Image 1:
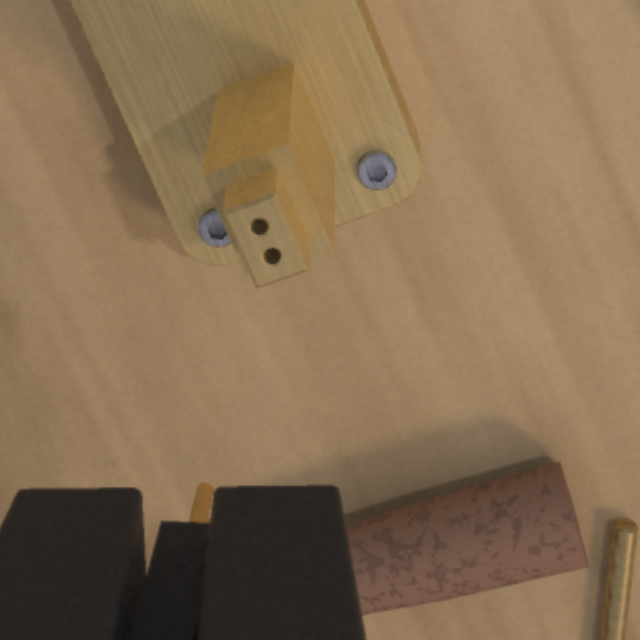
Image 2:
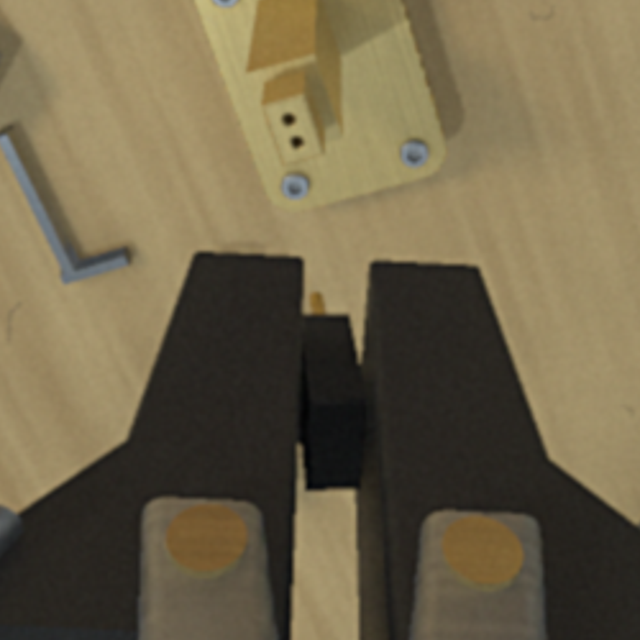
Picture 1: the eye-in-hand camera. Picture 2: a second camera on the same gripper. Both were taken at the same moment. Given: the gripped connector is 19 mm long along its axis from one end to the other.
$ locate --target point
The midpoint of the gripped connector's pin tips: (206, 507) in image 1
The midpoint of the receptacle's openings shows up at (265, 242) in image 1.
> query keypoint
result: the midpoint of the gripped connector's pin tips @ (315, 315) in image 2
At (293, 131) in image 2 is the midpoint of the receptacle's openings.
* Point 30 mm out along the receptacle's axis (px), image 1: (252, 385)
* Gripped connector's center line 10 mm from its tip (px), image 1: (185, 594)
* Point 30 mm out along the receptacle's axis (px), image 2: (284, 268)
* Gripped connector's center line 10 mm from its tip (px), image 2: (325, 377)
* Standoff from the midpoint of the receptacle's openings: 43 mm
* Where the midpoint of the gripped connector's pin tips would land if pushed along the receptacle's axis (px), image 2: (319, 106)
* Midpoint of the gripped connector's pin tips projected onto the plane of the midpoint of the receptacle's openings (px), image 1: (235, 277)
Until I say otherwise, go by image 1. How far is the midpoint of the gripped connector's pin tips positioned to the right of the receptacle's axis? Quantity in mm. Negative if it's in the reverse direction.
-3
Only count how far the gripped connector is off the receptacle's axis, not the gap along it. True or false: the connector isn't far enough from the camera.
False
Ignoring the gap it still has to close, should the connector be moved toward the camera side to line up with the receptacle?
Yes
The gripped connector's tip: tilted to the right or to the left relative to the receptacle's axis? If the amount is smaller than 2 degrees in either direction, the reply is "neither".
Right
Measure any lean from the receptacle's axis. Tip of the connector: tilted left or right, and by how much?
Right by 4°
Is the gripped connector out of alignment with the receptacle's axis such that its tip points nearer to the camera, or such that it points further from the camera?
Nearer
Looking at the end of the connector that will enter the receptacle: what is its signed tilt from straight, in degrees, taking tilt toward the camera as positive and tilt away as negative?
8°
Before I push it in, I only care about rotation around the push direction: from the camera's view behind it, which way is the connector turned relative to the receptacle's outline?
Clockwise
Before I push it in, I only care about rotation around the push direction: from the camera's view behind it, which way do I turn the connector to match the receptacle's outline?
Counterclockwise
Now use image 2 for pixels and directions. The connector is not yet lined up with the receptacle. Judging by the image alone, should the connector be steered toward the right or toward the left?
Toward the left
